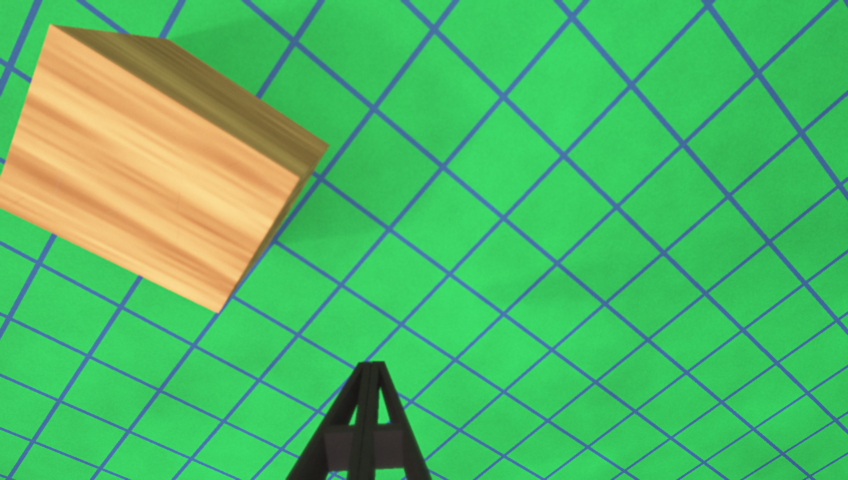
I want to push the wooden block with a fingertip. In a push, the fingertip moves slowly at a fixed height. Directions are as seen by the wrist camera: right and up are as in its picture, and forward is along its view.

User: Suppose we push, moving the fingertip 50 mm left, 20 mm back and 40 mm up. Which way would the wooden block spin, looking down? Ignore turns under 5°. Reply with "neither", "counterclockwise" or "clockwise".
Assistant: clockwise
